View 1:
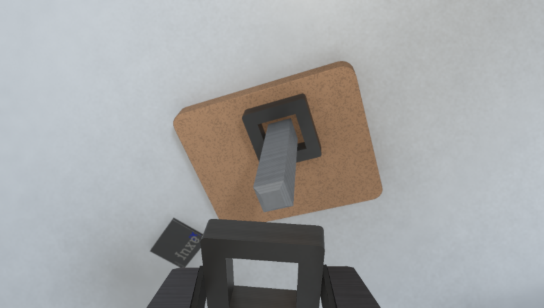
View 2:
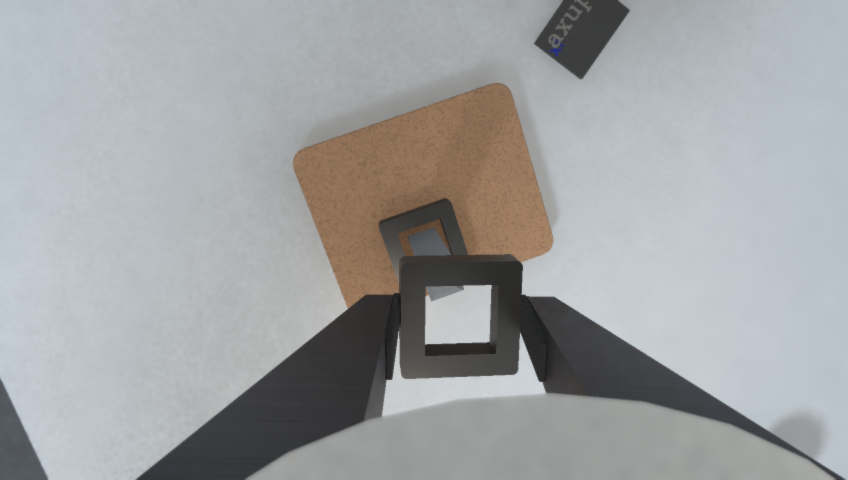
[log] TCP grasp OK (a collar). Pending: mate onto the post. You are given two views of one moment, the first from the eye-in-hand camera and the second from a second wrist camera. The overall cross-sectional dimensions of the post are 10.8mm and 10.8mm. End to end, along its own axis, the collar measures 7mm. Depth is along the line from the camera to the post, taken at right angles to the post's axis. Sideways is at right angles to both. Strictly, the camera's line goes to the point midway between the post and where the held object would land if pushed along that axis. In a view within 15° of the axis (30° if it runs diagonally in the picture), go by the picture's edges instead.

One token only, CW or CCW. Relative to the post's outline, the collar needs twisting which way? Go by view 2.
CCW
